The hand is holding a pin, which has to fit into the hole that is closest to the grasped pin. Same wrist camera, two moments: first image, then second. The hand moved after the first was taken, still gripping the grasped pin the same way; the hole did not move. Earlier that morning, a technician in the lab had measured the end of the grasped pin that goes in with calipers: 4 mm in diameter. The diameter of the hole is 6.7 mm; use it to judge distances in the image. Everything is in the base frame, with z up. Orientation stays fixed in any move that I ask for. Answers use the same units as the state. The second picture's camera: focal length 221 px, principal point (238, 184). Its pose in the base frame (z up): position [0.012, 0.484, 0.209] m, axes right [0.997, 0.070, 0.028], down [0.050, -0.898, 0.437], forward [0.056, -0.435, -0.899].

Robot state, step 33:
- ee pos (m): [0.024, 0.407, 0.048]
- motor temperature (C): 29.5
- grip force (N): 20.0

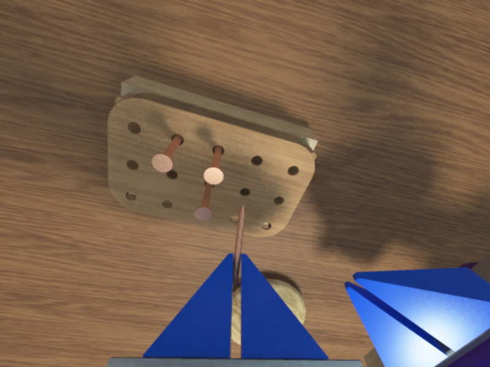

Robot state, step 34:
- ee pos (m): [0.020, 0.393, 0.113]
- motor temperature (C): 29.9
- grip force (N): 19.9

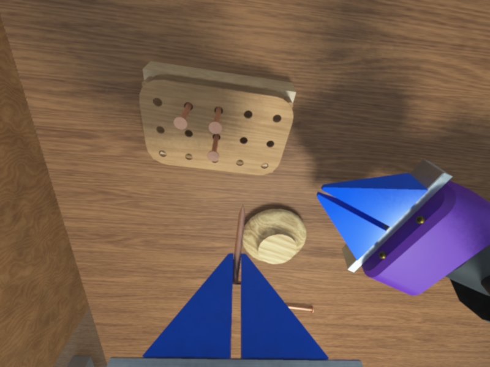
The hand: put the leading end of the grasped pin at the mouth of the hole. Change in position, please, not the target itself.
[0.002, 0.021, -0.069]
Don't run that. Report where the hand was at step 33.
[0.024, 0.407, 0.048]
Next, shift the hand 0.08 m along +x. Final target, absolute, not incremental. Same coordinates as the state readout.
[0.100, 0.393, 0.113]
